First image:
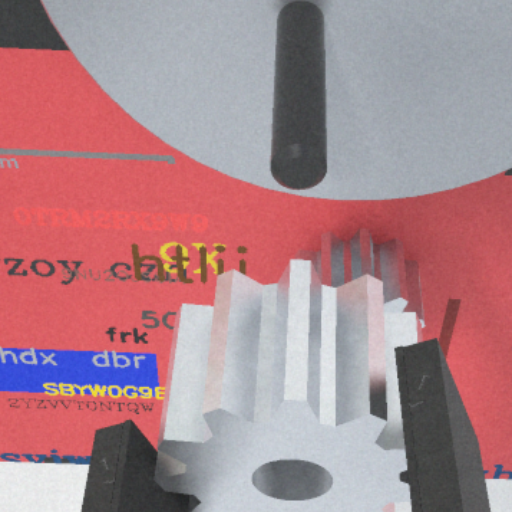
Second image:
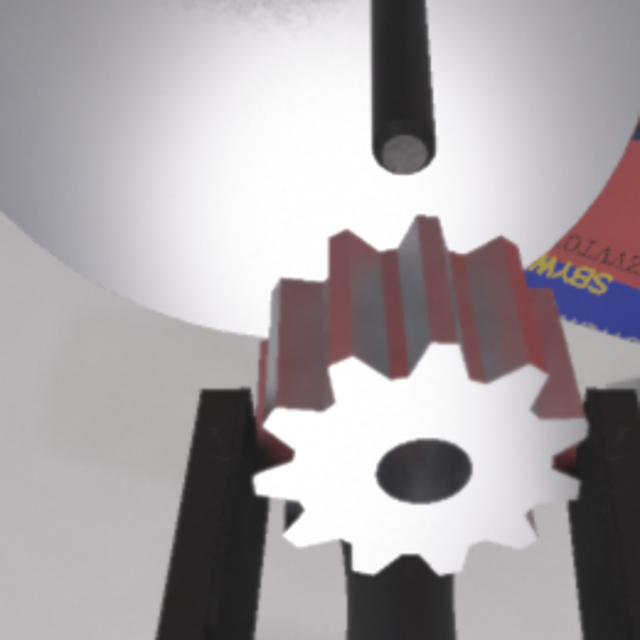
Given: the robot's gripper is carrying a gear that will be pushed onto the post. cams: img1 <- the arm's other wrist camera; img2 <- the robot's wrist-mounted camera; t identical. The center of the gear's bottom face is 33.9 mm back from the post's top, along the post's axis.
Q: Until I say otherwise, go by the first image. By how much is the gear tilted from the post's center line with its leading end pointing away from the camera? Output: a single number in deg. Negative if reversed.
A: -3
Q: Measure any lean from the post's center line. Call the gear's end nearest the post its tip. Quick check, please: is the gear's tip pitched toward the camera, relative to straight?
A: Yes
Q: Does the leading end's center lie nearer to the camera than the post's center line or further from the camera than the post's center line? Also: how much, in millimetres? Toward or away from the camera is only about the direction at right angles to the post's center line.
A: 0 mm
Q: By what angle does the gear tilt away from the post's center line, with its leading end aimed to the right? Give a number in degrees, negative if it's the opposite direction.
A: +1
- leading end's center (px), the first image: (297,347)
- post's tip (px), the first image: (298,173)
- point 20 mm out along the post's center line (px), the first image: (297,268)
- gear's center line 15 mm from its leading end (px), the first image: (293,452)
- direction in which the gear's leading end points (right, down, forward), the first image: [0.04, -0.80, 0.60]
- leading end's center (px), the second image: (410,338)
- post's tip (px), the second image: (404,154)
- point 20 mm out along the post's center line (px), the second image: (408,254)
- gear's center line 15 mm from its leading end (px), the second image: (420,442)
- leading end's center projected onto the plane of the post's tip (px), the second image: (403,153)
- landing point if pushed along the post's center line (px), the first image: (299,173)
